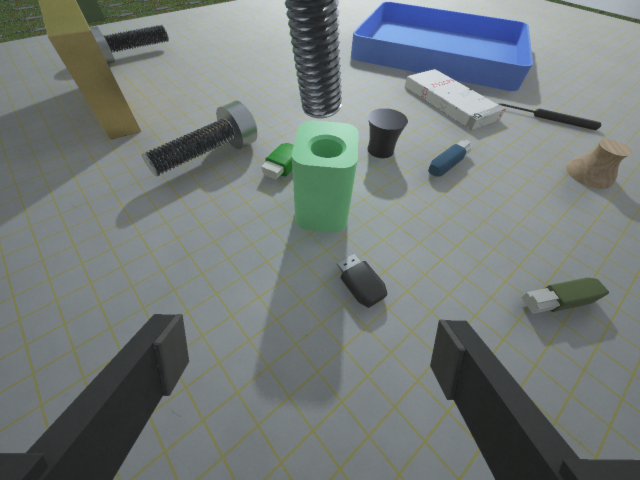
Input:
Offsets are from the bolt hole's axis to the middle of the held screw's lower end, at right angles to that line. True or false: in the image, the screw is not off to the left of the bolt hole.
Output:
False

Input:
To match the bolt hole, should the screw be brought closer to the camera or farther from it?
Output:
Farther

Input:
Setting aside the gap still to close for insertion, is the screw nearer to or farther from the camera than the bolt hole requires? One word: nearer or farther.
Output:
nearer

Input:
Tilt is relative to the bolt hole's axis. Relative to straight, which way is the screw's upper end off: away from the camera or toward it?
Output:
Its upper end is off toward the camera.

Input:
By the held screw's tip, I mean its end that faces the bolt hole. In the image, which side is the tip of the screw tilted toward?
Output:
Right

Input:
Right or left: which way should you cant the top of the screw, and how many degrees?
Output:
Right, 7.0 degrees
